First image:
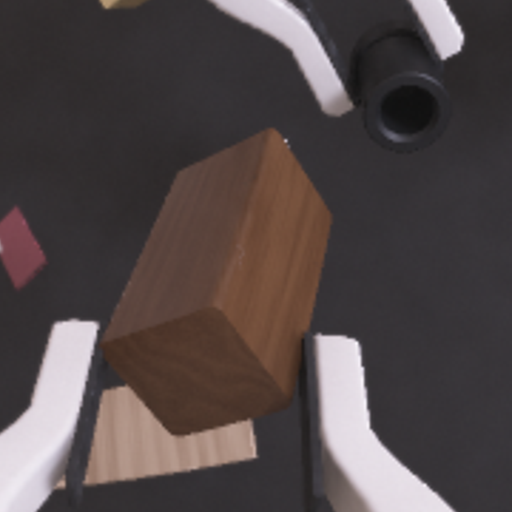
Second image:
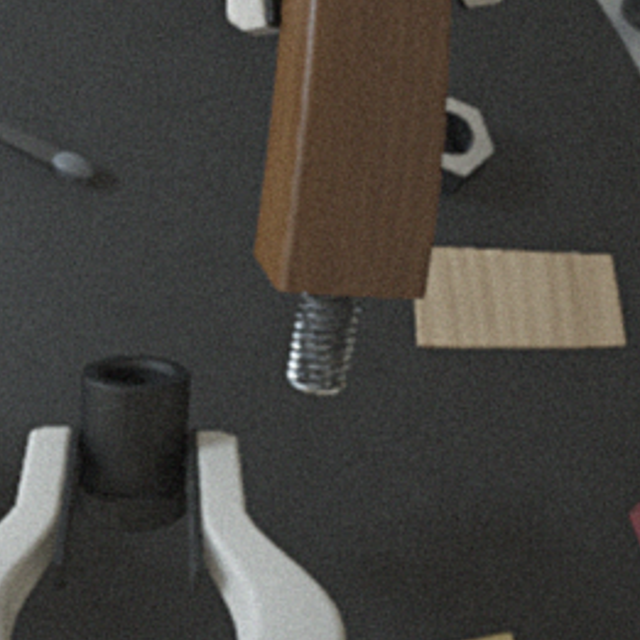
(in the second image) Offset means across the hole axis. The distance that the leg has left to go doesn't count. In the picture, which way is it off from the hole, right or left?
right

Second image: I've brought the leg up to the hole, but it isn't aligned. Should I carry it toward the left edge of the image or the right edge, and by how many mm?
The left edge, 30 mm

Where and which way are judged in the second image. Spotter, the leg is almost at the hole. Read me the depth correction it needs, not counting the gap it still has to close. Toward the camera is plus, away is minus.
-3 mm

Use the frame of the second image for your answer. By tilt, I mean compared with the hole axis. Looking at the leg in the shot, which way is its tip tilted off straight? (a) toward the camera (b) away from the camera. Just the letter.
b

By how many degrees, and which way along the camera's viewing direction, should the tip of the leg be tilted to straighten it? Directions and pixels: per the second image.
4° toward the camera

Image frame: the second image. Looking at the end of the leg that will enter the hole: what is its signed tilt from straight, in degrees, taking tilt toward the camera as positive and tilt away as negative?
-4°

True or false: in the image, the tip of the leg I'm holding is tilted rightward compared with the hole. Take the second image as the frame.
False

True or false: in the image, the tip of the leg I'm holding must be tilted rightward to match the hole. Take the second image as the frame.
True
